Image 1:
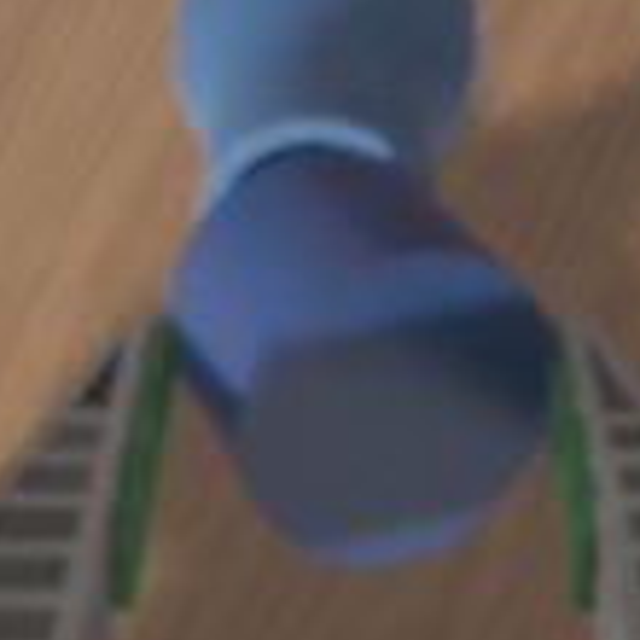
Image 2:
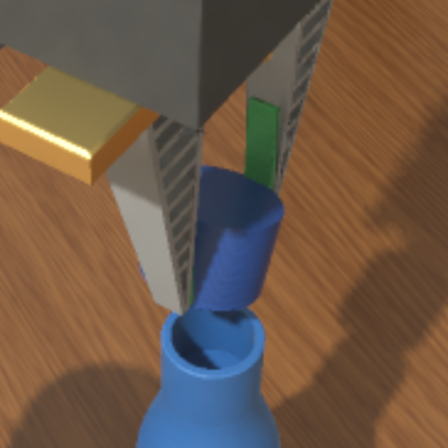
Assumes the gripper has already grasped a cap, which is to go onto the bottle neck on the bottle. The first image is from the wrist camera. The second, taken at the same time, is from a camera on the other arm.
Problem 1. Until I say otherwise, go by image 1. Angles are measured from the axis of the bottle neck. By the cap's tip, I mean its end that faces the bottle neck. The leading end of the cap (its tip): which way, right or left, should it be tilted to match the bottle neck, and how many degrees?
Right, 22°

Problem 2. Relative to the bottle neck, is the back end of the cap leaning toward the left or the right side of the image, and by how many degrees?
Toward the right side, 22 degrees

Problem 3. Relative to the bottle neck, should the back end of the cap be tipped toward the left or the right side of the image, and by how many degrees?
Toward the left side, 22 degrees

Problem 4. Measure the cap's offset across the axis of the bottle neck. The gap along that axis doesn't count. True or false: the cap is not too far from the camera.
True

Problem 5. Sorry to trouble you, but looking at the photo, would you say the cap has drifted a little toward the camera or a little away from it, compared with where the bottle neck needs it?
toward
